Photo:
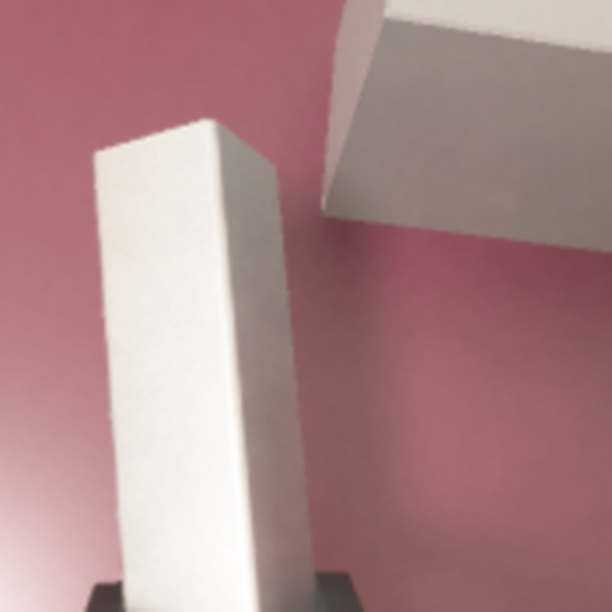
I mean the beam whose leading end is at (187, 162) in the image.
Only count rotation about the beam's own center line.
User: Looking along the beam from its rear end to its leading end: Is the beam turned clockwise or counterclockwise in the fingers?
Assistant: counterclockwise
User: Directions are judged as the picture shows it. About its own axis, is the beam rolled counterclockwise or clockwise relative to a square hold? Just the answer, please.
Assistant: counterclockwise
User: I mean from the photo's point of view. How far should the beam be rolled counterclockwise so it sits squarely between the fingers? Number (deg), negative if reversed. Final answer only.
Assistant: -30
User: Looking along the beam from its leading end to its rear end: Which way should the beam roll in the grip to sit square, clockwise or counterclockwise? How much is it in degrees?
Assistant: 30° counterclockwise
